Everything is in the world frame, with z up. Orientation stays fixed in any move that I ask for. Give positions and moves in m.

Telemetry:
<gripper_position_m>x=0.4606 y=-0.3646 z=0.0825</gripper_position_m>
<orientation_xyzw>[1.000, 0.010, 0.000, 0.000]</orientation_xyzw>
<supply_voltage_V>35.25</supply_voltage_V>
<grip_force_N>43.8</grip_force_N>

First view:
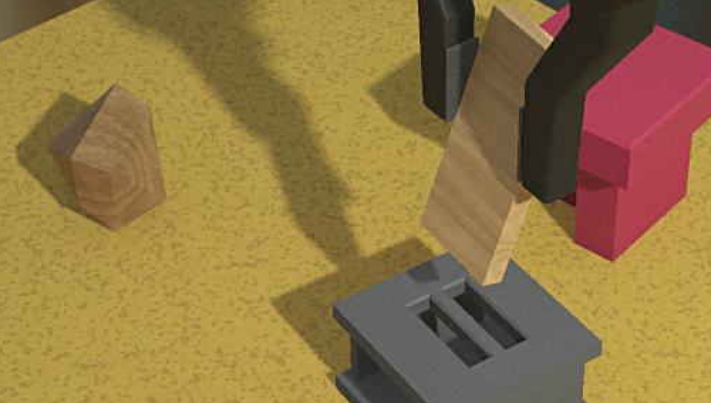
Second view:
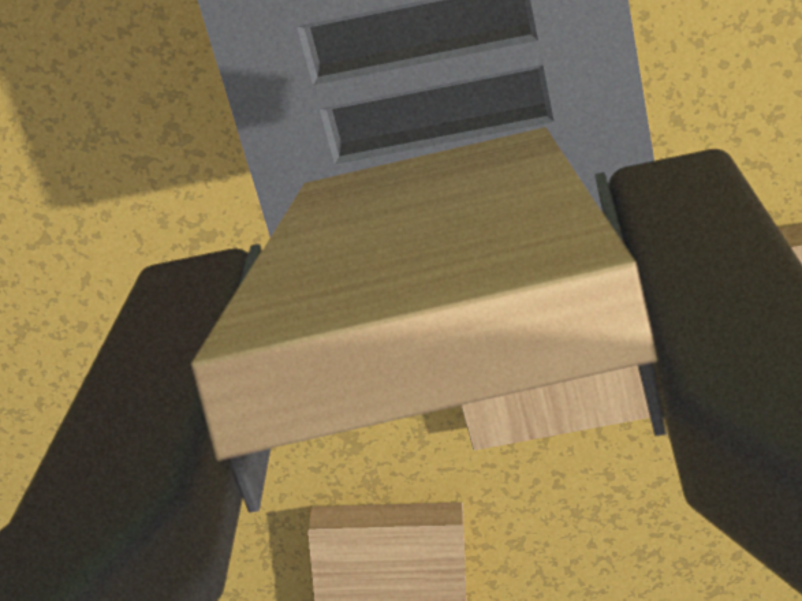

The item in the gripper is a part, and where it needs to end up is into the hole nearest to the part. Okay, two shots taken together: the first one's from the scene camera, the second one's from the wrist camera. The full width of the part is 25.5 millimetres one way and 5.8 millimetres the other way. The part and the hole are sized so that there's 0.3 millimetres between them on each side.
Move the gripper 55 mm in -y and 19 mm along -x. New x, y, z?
x=0.4416 y=-0.4196 z=0.0825
